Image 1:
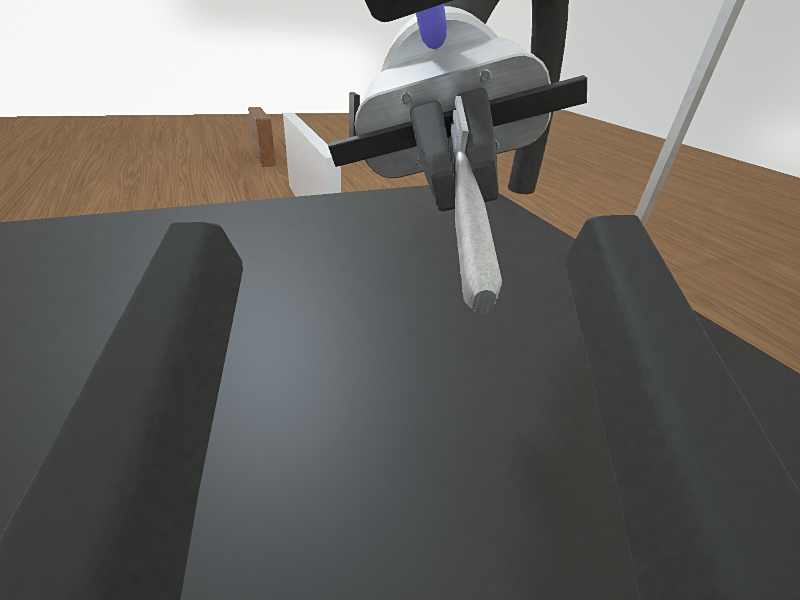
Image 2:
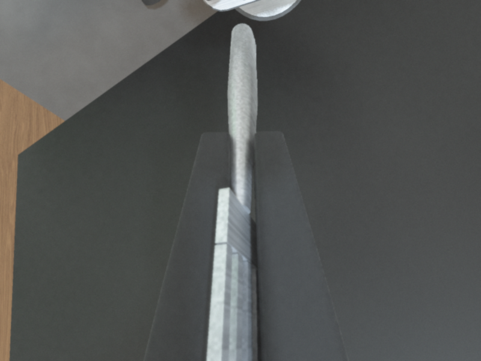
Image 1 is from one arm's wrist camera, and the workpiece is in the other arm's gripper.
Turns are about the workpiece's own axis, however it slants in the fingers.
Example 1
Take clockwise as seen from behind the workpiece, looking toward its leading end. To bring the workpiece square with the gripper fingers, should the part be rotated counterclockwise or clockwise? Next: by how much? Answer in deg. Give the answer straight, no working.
clockwise, 19 degrees
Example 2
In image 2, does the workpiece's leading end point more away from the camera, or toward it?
away
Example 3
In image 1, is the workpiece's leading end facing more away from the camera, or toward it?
toward
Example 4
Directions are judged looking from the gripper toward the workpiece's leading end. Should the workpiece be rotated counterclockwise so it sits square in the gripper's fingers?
no
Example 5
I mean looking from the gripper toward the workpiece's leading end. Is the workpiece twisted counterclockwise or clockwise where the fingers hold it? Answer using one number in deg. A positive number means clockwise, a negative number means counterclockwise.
-19
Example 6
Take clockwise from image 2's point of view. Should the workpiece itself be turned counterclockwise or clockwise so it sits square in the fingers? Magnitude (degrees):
clockwise, 19 degrees
